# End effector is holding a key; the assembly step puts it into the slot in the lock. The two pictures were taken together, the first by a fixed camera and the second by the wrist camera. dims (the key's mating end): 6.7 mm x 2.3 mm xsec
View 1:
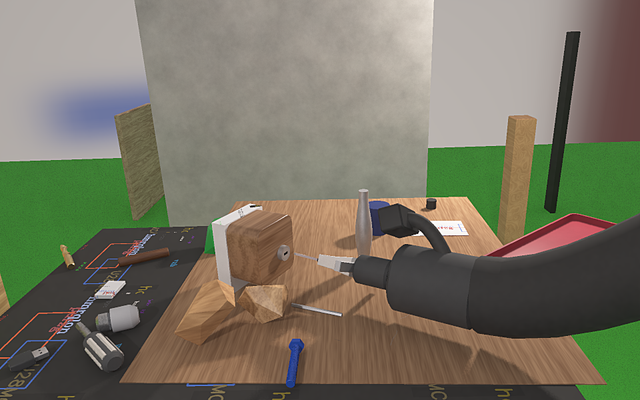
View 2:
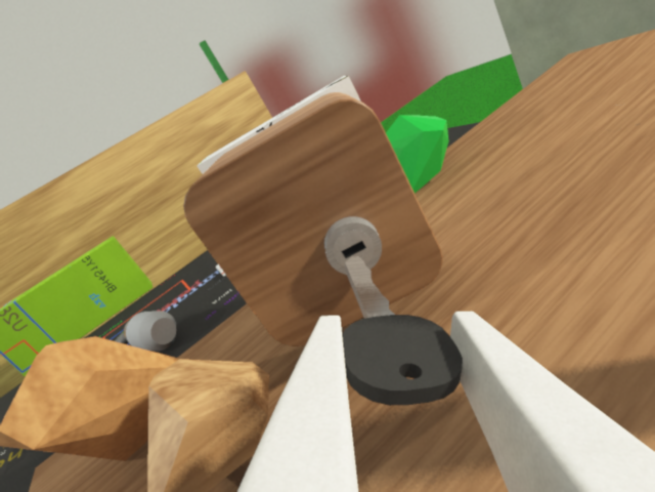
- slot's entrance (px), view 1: (285, 253)
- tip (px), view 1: (294, 253)
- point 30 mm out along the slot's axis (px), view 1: (308, 258)
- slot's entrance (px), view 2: (353, 249)
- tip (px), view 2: (354, 260)
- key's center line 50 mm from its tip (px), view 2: (415, 390)
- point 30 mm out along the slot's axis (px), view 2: (367, 298)
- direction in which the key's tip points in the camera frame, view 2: [-0.14, -0.41, 0.90]
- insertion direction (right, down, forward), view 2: [-0.05, -0.39, 0.92]
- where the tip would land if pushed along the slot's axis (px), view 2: (350, 243)
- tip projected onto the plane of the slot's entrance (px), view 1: (285, 251)

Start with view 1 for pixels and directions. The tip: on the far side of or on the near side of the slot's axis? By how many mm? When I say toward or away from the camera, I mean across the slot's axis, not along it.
near side, 1 mm

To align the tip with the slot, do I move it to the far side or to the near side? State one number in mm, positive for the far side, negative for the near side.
1

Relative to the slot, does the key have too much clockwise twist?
Yes.

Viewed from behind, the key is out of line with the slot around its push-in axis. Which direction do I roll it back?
Counterclockwise

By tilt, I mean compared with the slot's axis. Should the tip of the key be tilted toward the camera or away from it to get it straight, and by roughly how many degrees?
Away from the camera, 5.4°

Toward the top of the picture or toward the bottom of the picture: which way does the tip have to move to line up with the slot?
down

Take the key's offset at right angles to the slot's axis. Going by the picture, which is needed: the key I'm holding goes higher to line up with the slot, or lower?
lower
